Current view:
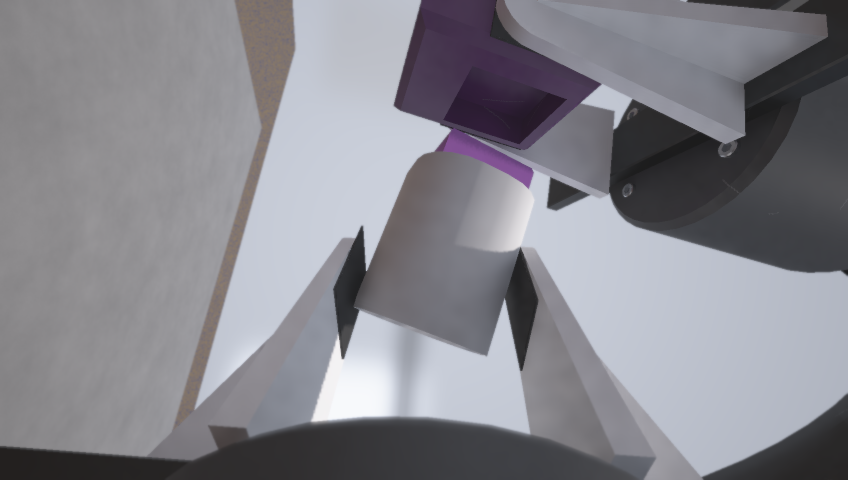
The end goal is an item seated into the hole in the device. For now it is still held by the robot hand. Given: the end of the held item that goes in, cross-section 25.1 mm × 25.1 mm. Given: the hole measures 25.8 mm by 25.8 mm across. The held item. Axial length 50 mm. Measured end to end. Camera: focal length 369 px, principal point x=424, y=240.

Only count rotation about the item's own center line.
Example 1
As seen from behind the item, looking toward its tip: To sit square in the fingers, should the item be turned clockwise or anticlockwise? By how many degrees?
anticlockwise, 19°
